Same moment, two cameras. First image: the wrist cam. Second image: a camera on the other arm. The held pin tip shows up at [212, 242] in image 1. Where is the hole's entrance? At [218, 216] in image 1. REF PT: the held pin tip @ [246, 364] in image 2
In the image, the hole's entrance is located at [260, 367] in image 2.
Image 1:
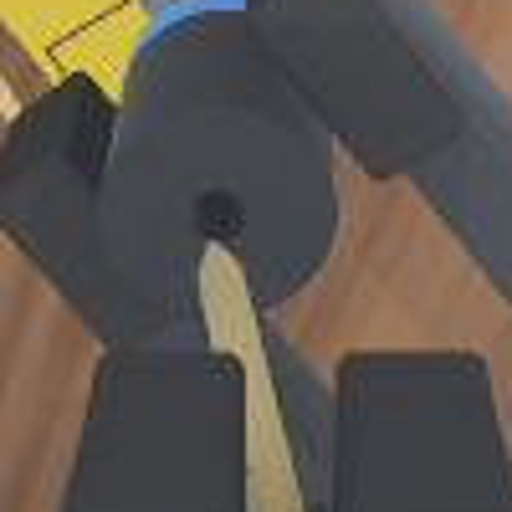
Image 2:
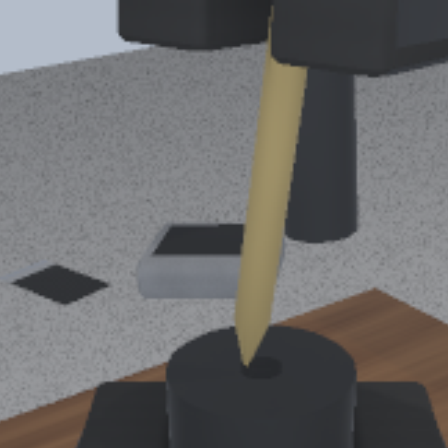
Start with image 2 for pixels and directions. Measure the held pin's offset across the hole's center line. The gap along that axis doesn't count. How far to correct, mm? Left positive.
-1 mm
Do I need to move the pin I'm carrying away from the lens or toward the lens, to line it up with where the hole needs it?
I need to move it away from the lens.
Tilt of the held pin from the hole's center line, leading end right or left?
left
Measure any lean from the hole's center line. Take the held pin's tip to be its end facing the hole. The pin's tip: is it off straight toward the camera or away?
Away, by 5.5°.
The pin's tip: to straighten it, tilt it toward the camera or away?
Toward, by 5.5°.
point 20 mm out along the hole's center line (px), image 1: [207, 361]
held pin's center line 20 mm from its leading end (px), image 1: [247, 391]
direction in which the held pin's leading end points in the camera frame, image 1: [-0.13, -0.53, 0.84]
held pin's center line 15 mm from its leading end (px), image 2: [265, 219]
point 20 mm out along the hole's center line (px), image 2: [260, 163]
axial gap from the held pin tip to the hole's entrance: 1 mm
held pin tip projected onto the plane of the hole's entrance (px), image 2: [246, 373]
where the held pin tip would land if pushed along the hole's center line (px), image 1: [213, 236]
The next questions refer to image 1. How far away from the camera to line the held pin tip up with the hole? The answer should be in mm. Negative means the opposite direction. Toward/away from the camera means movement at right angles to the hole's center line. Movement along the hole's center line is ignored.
-2
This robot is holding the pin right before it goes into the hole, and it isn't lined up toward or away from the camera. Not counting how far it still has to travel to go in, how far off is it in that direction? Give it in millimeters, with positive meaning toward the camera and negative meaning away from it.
-2 mm
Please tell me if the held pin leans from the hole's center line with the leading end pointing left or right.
left
